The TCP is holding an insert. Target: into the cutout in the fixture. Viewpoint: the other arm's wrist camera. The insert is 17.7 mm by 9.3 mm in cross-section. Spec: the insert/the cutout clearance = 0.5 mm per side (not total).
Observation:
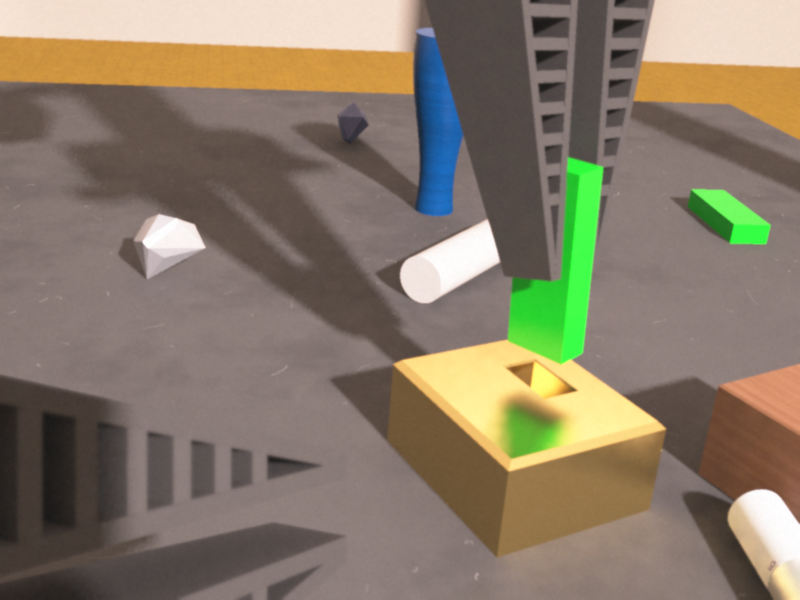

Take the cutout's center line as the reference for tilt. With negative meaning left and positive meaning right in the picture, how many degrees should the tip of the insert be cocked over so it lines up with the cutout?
-3°
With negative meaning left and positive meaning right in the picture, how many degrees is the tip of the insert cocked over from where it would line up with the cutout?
3°
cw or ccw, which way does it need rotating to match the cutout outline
cw
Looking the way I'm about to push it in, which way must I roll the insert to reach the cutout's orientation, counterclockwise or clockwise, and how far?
Clockwise, 17°.
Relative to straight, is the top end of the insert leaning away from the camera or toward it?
It leans 2 degrees toward the camera.
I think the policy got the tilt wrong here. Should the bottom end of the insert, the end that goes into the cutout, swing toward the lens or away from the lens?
toward
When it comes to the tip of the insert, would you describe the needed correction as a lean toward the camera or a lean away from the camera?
Toward
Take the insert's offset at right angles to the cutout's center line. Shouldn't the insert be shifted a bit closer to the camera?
No
